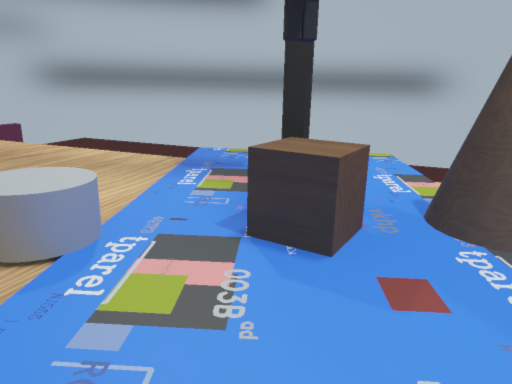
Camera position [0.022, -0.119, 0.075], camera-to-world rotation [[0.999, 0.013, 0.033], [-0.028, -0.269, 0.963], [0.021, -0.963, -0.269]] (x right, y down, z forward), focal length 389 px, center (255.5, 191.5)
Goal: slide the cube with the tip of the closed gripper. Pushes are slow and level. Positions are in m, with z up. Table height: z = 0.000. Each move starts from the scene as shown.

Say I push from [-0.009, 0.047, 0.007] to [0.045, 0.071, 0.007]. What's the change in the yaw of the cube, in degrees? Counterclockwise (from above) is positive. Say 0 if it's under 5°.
-28

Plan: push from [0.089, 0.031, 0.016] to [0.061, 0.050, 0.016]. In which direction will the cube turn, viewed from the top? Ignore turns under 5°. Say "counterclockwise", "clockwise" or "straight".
clockwise

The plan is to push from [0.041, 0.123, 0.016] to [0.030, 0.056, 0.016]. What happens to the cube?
It slides, and turns counterclockwise by about 55° (seen from above).

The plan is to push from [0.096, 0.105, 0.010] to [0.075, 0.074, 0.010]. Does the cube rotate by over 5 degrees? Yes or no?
Yes

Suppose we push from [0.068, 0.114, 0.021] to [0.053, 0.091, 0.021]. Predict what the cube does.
It slides, and turns counterclockwise by about 25° (seen from above).

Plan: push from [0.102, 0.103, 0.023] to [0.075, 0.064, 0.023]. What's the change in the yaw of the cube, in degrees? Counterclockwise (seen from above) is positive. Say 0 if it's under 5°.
-40

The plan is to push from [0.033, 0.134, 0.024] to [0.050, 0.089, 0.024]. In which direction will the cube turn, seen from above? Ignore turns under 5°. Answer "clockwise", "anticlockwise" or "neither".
clockwise

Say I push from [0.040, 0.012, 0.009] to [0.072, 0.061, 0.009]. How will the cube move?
It slides, and turns counterclockwise by about 45° (seen from above).

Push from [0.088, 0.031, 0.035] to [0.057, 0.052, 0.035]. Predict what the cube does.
It slides, and turns clockwise by about 30° (seen from above).
